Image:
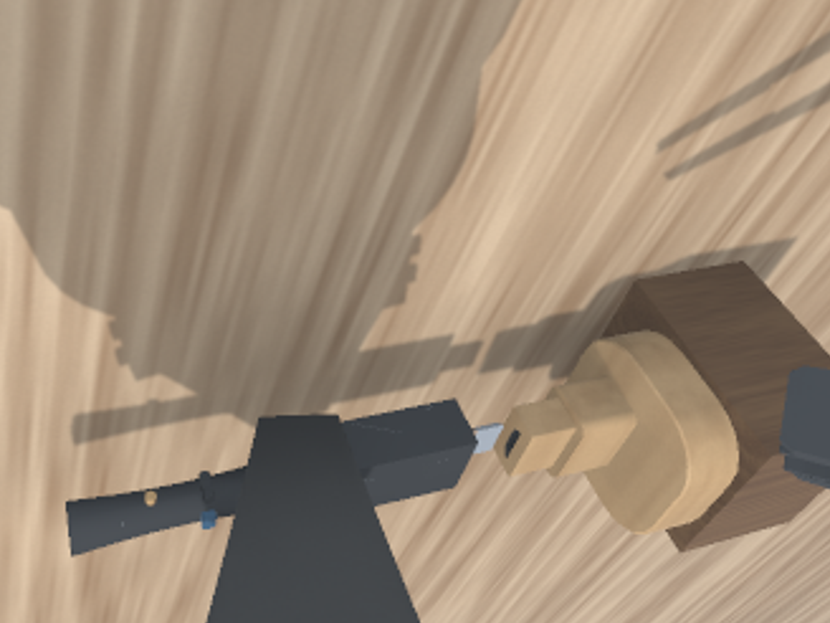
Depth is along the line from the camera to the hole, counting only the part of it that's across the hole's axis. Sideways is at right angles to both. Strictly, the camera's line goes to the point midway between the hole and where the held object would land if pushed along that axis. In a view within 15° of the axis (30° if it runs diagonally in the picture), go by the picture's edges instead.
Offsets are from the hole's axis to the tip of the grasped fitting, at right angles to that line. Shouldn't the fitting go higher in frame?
No
